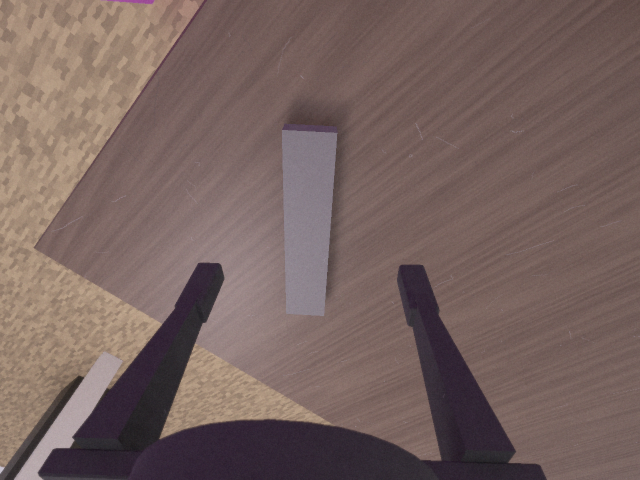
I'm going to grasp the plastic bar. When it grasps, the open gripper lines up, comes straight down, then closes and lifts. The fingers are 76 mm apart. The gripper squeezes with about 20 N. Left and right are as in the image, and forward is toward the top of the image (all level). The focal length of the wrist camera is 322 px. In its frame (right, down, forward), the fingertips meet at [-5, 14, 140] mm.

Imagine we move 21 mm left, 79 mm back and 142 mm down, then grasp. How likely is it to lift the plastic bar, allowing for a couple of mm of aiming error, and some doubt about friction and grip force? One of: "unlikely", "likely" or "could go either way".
could go either way
